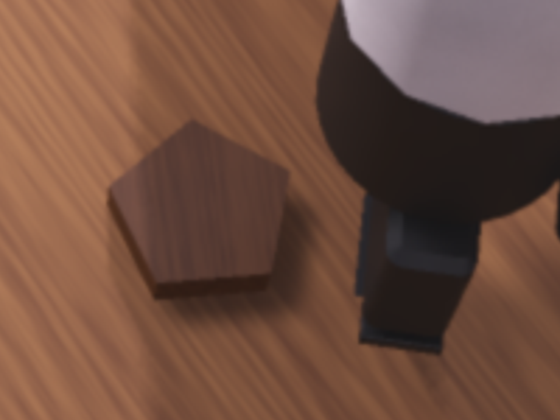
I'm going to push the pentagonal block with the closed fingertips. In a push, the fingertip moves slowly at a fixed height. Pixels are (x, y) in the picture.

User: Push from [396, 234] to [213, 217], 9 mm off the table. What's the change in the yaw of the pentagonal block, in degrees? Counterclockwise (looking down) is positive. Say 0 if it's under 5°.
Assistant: 0
